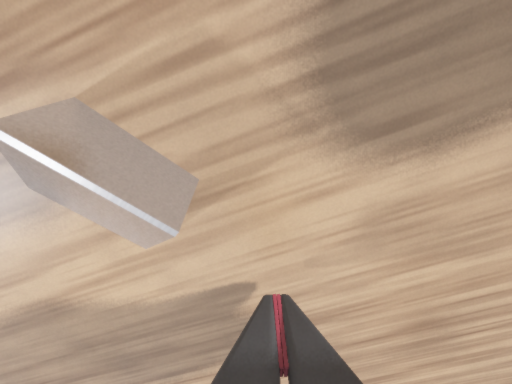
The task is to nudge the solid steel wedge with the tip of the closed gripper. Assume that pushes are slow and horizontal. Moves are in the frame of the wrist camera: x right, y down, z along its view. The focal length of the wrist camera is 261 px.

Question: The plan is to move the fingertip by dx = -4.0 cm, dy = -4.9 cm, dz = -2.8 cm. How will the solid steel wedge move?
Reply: It slides, and turns counterclockwise by about 25° (seen from above).

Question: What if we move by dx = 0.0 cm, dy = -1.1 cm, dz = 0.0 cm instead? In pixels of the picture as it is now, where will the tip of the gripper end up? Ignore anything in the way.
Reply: (276, 269)

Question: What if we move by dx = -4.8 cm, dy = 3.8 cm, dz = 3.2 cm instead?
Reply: (181, 346)
